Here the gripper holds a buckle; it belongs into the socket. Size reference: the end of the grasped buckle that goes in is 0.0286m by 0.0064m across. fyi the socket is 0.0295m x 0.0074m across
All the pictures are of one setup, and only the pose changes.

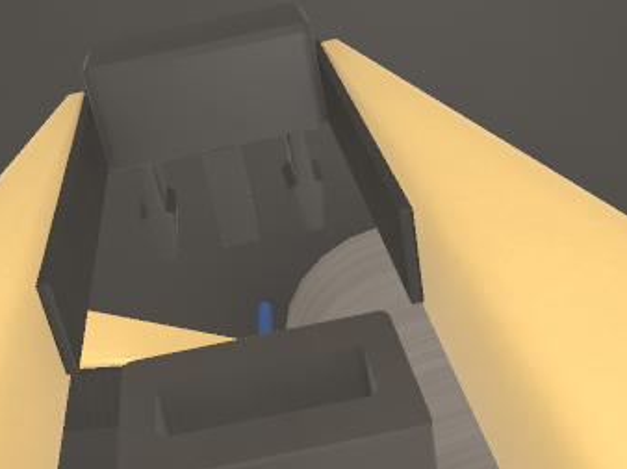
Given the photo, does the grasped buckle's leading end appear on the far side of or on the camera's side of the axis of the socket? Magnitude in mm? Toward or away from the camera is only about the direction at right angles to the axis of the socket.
19 mm to the far side

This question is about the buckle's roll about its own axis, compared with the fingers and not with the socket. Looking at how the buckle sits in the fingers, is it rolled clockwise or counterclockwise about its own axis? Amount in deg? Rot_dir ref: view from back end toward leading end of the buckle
0 deg

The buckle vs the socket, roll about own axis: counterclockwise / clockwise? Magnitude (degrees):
0 deg

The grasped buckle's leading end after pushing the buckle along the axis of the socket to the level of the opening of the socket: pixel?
(251, 280)

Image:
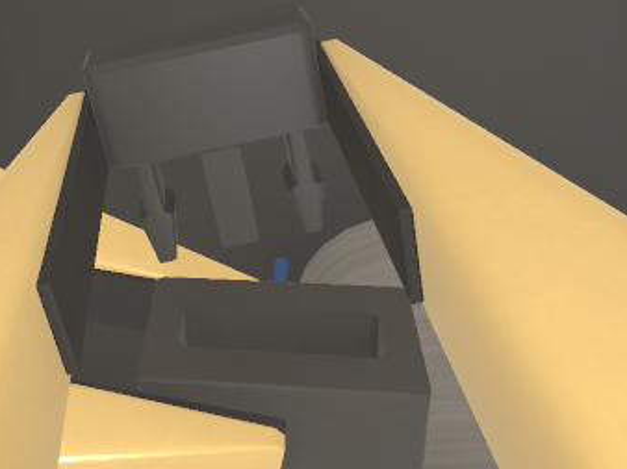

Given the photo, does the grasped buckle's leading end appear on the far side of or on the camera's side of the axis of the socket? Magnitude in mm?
10 mm to the far side

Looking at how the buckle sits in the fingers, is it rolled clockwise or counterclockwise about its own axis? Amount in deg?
0 deg

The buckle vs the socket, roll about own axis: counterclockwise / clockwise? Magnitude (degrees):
10 deg counterclockwise

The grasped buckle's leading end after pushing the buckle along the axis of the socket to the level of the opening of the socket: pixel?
(240, 274)

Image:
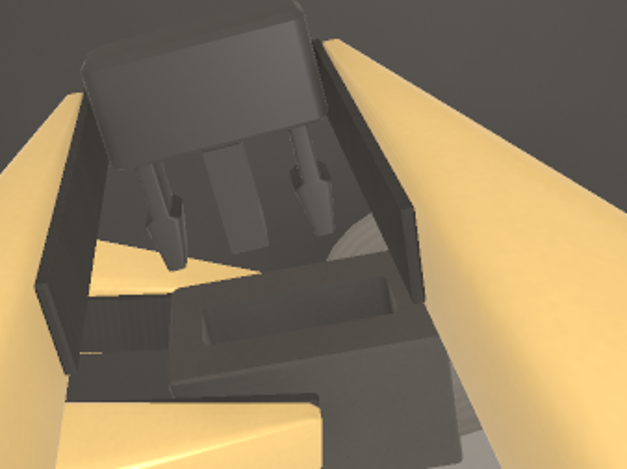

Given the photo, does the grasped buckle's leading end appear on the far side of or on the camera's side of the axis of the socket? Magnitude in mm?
4 mm to the far side

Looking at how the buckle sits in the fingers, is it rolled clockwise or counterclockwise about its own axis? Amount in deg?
2 deg clockwise

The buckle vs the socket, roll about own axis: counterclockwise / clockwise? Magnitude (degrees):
1 deg counterclockwise

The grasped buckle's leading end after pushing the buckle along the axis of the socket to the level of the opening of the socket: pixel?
(263, 296)

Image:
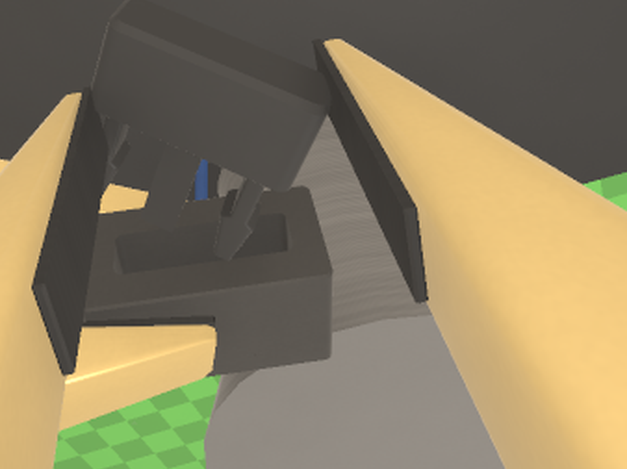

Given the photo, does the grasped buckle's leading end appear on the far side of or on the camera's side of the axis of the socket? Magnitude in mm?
3 mm to the far side

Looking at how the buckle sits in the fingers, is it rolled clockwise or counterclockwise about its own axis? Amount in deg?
23 deg clockwise

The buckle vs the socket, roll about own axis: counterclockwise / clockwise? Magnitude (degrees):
22 deg clockwise

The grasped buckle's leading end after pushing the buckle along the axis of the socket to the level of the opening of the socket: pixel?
(166, 235)

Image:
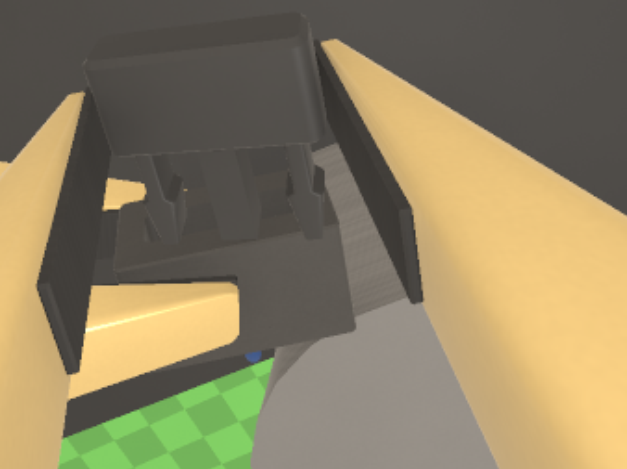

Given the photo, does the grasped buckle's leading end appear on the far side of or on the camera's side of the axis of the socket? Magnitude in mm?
14 mm to the camera's side

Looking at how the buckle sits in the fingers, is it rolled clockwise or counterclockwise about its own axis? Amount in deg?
14 deg clockwise

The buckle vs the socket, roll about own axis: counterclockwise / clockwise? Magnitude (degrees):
14 deg clockwise

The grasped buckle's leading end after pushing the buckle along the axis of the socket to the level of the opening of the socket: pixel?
(251, 265)

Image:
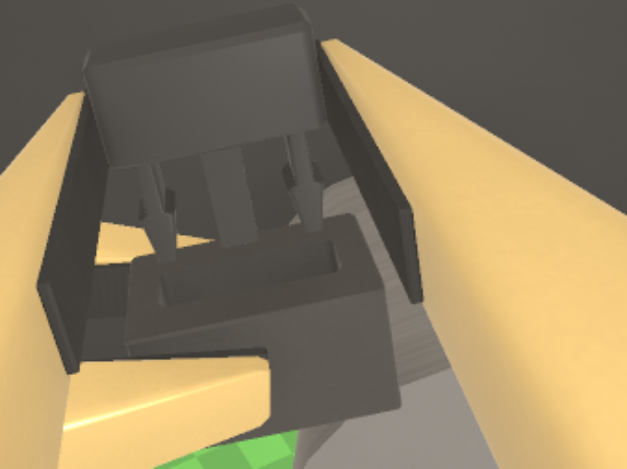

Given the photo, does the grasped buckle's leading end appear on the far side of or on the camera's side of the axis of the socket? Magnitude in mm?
0 mm

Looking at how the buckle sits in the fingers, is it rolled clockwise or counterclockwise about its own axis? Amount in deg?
0 deg

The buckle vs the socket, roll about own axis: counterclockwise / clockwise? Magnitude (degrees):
0 deg

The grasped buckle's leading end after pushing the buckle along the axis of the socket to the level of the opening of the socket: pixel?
(247, 271)
